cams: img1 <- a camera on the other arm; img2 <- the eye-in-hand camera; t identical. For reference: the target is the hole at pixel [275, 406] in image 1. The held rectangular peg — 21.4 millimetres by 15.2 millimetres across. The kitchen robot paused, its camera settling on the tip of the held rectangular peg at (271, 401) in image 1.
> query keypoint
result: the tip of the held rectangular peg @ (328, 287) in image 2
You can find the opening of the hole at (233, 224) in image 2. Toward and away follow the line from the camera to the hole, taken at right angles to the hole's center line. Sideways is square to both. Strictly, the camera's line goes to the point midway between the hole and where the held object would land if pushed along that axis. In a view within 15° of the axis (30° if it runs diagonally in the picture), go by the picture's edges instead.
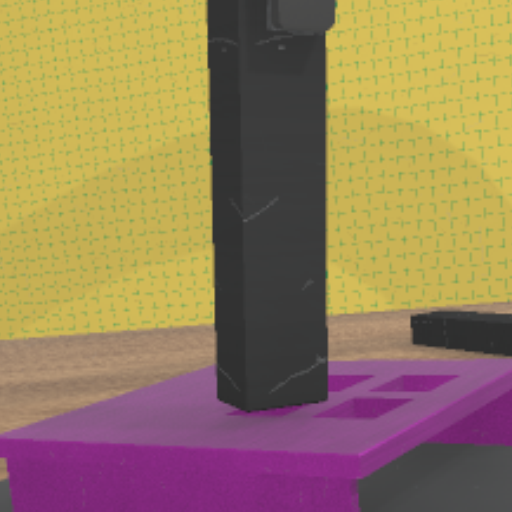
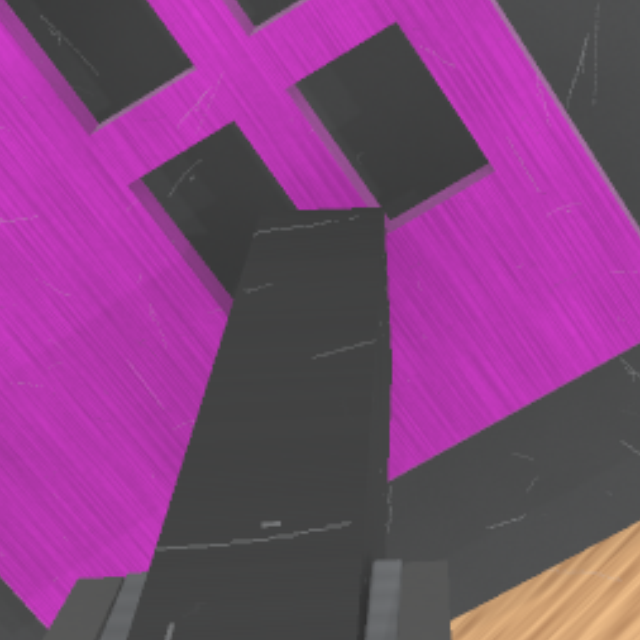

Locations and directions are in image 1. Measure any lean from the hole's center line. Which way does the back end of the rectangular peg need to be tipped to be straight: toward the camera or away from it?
The back end needs to be tipped away from the camera.

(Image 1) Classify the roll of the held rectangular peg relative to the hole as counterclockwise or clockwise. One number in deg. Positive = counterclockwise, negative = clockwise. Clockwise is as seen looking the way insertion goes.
-31

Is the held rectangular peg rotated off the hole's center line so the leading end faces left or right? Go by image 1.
Left

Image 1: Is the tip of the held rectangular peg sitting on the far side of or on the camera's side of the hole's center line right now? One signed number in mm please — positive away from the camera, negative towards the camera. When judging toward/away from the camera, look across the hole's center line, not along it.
-14.1

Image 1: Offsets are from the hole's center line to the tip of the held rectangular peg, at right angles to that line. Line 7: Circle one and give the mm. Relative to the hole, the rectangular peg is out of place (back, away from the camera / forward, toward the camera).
Forward, toward the camera, 14.1 mm
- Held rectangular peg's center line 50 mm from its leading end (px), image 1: (268, 186)
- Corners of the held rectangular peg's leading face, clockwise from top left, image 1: (220, 401), (293, 391), (323, 402), (247, 412)
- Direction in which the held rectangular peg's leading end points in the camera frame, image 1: [0.03, 0.98, 0.21]
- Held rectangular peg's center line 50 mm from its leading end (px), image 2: (300, 469)
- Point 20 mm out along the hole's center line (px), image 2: (201, 287)
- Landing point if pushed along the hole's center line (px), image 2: (332, 275)
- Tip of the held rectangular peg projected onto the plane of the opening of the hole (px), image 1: (273, 417)
